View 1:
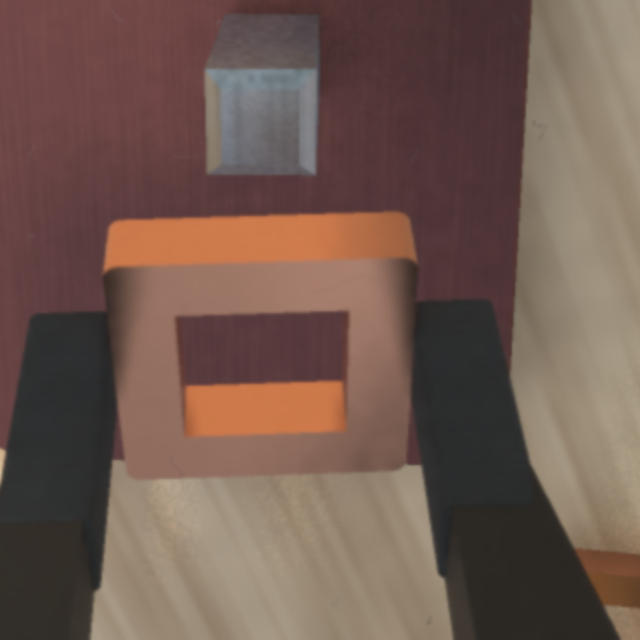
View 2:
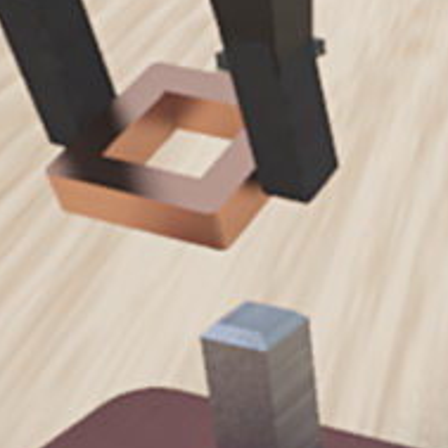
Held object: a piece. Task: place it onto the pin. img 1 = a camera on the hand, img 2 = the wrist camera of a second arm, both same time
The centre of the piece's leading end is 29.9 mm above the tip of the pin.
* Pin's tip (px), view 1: (260, 127)
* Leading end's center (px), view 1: (262, 326)
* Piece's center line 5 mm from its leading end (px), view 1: (263, 360)
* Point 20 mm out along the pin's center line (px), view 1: (249, 182)
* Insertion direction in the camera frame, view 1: [0.03, -0.32, 0.95]
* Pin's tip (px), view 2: (253, 316)
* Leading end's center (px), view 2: (194, 171)
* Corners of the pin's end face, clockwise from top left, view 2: (214, 322), (246, 299), (292, 309), (261, 333)
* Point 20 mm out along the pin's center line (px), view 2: (239, 204)
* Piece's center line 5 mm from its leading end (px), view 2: (185, 144)
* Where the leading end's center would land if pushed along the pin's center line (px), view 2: (220, 349)
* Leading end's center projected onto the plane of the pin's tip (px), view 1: (275, 220)
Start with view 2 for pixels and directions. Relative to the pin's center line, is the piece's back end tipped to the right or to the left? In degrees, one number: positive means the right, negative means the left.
-8
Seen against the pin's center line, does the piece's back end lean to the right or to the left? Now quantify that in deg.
Left, 8°
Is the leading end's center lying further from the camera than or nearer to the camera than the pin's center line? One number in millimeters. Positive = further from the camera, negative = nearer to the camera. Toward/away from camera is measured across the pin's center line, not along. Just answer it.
-10
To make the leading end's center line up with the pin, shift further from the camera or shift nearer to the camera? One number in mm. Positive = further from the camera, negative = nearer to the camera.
10
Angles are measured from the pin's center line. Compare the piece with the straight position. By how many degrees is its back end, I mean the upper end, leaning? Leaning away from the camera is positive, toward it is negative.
-16°
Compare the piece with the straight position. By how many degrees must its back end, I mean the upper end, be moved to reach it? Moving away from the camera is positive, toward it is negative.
+16°
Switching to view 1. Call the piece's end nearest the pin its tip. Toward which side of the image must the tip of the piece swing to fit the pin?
Right
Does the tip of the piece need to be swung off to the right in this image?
Yes.
